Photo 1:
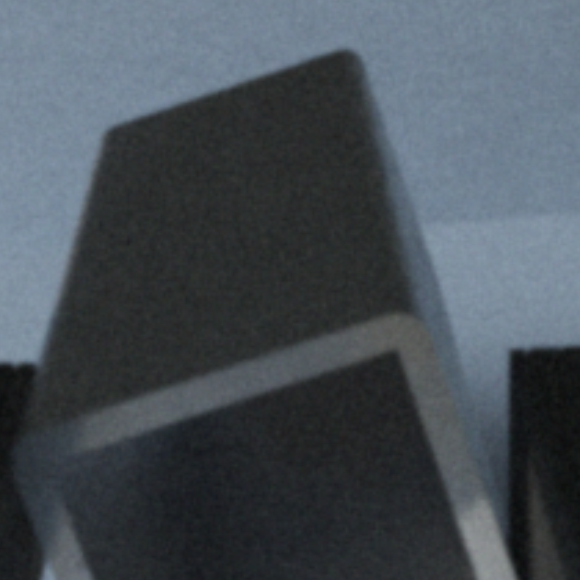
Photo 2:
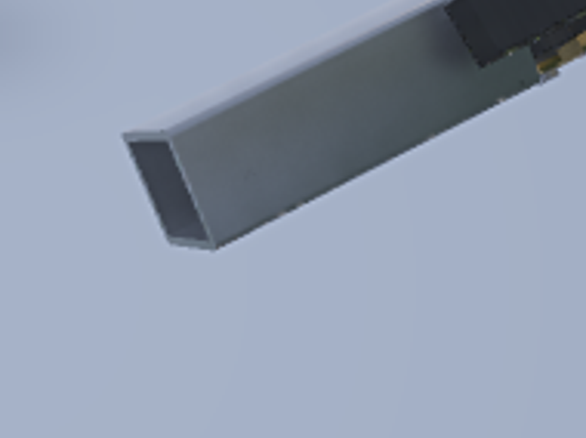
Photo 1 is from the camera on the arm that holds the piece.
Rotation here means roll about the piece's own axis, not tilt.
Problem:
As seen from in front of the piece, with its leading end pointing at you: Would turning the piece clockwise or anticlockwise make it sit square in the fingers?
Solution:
anticlockwise
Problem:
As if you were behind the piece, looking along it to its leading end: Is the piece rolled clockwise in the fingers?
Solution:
no
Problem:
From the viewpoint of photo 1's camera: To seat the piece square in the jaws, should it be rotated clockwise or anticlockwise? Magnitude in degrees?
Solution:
18 degrees clockwise
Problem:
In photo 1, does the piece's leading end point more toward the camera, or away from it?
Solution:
away
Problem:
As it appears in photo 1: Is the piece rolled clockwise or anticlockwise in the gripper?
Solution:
anticlockwise
